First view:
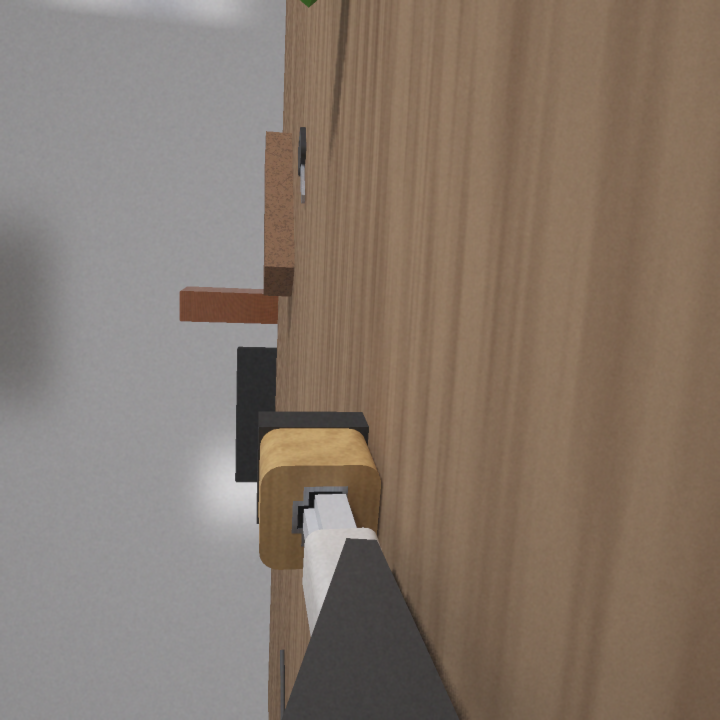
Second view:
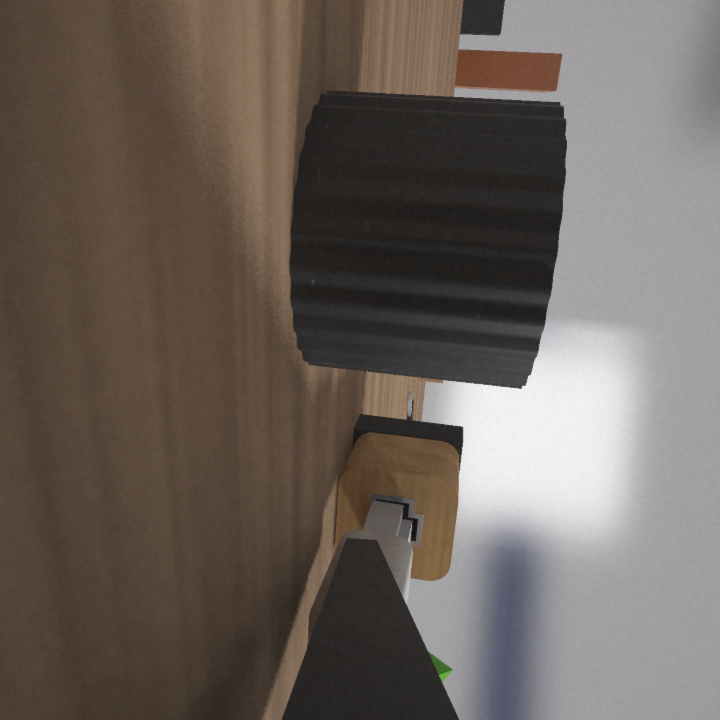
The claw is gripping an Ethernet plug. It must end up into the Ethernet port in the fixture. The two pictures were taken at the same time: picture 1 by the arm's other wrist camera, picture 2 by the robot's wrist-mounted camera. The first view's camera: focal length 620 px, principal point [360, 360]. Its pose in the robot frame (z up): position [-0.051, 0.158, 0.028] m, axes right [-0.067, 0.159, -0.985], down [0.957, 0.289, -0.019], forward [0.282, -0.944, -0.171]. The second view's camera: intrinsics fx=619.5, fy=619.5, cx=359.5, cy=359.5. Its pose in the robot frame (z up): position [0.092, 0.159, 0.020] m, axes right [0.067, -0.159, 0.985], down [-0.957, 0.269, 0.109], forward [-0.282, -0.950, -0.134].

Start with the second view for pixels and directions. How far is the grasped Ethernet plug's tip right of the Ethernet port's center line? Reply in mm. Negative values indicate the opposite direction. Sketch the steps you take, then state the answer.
Tip at [386, 526], Ethernet port at [390, 526]
Gap along the axis ≈ 0.4 mm
Pushed straight in, it lands at [386, 525]
Its miss has a component of 4.1 px left
Scale that way ≈ 4.62 px/mm
Offset = 4.1 / 4.62 = 0.9 mm
=> -0.9
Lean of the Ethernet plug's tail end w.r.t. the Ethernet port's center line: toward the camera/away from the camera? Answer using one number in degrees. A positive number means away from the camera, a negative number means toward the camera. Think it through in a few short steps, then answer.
Tip at [386, 526]
10 mm back along its center line: [378, 551]
If it were straight, that would be at [380, 552]
The difference has a component of 0.8 px toward the camera
At about 4.3 px/mm, that's 0.8 / 4.3 = 0.2 mm
Its tail end leans asin(0.2 / 10) = 1° that way, so its tip points away from the camera
=> -1
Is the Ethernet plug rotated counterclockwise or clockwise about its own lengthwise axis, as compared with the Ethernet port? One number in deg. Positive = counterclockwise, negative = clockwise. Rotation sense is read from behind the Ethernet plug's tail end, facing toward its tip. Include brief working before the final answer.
Across its tip, its midline runs from [366, 523] to [406, 529]
Matched to the Ethernet port, that would run from [366, 523] to [406, 529]
So it's rolled about 0°
=> 0
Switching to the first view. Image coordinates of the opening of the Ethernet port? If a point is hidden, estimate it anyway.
[324, 516]
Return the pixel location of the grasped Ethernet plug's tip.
[328, 517]
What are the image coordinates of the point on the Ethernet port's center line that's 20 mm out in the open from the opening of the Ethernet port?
[335, 573]
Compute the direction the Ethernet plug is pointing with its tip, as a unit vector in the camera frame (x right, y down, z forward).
[-0.19, -0.31, 0.93]
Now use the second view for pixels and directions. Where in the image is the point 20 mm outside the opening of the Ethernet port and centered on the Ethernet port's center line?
[378, 582]
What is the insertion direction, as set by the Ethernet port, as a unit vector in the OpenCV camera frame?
[0.16, -0.27, 0.95]
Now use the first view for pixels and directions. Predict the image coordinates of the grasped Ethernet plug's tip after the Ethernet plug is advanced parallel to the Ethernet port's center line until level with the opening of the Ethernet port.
[328, 516]
